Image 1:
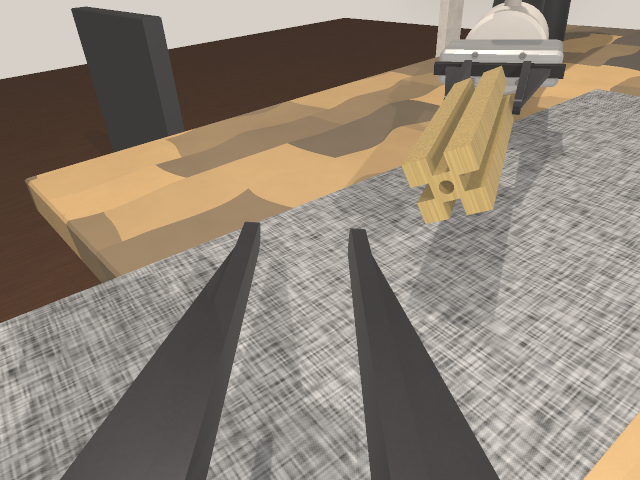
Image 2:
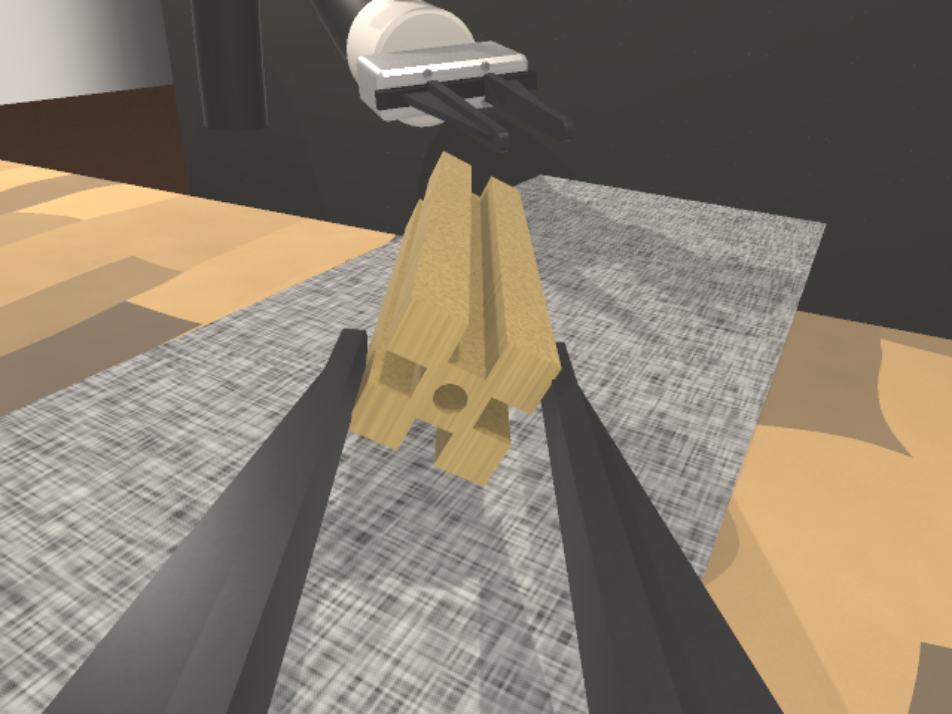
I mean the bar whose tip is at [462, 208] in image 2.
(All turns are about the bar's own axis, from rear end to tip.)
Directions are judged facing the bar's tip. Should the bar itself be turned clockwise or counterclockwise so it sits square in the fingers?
Clockwise

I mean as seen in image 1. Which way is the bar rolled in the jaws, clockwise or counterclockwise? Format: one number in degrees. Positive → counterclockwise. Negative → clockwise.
23.5

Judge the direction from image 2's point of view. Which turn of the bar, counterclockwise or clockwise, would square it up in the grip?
Counterclockwise

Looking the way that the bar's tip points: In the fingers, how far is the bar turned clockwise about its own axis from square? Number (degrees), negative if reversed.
23.5
